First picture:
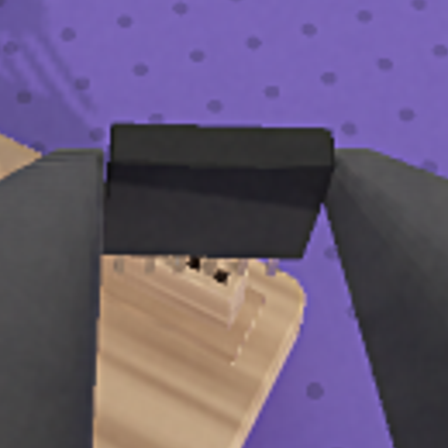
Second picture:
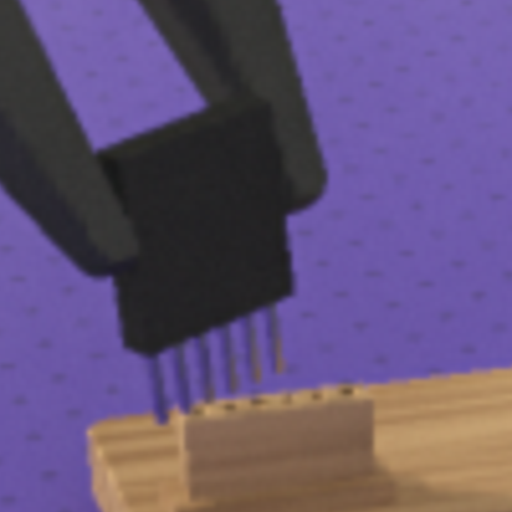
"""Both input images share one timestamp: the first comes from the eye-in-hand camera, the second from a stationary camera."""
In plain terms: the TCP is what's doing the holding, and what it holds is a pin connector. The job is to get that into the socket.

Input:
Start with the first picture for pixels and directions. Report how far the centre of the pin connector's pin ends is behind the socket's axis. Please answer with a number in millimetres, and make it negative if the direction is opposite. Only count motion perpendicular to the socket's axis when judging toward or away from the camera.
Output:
-3.6
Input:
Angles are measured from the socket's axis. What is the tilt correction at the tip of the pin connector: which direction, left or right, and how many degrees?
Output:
Right, 3°
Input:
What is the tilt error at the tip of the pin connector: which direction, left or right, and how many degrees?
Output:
Left, 3°
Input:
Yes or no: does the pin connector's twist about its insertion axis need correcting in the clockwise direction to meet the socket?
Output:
Yes
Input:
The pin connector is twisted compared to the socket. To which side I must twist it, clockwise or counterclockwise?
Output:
Clockwise
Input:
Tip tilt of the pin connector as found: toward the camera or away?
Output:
As found, the tip is tilted 2° away from the camera.
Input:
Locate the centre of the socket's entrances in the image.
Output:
(154, 241)
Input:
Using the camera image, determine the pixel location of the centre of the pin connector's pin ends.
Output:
(194, 270)
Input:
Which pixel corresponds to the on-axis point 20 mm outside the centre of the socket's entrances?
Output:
(156, 160)
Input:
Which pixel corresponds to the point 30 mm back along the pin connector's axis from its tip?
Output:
(220, 157)
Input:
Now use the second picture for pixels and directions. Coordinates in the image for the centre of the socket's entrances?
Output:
(274, 400)
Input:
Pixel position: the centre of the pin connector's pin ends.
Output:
(221, 396)
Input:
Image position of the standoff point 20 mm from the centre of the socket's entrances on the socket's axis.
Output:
(264, 236)
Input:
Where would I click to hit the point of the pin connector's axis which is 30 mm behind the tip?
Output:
(186, 148)
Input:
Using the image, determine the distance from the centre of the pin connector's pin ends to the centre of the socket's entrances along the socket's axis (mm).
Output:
0.7 mm
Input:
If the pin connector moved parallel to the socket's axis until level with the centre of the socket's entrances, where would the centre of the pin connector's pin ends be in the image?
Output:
(221, 402)
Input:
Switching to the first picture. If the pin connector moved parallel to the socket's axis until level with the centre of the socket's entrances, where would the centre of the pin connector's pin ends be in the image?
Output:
(194, 272)
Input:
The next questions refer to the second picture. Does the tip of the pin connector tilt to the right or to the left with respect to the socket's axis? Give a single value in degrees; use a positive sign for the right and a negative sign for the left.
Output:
+4
